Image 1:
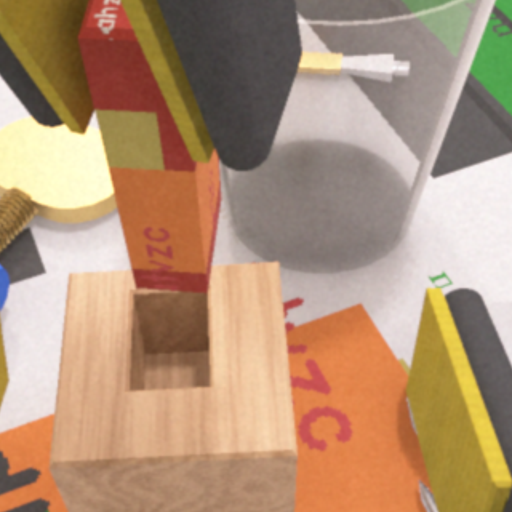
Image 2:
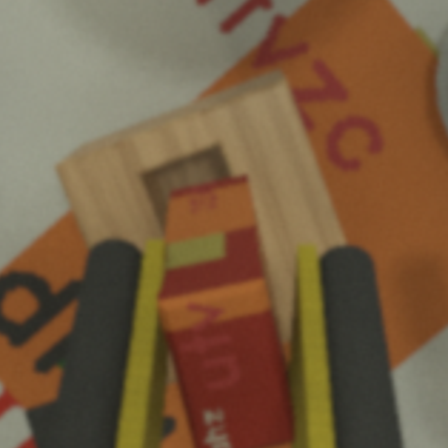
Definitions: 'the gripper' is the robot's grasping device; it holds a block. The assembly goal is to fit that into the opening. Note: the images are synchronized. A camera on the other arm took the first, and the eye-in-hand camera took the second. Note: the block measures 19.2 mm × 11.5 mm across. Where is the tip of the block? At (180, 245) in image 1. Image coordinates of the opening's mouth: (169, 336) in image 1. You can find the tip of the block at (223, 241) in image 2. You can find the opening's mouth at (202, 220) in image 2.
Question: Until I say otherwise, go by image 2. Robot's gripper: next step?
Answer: Tilt the block's rear end 5° toward the top of the picture, pivoting on its leading end. Turn it 8° anticlockwise, as seen from its rear end. Move the block 3.9 mm to the left and 1.3 mm toward the bottom of the picture. Then slide it straight in.
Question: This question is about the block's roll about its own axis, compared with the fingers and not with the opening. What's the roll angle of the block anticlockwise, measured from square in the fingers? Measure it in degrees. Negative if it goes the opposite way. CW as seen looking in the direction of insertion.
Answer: 14
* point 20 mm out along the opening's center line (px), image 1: (158, 267)
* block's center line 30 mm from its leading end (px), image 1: (161, 112)
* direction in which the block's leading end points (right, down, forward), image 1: [0.04, 0.54, 0.84]
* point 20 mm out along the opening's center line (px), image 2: (198, 243)
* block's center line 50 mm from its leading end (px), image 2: (229, 372)
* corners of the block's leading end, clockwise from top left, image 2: (178, 193), (242, 179), (266, 288), (204, 302)
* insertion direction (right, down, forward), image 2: [0.00, -0.22, 0.97]
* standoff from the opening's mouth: 25.5 mm
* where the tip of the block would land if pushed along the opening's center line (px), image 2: (225, 212)
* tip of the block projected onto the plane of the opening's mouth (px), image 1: (191, 335)
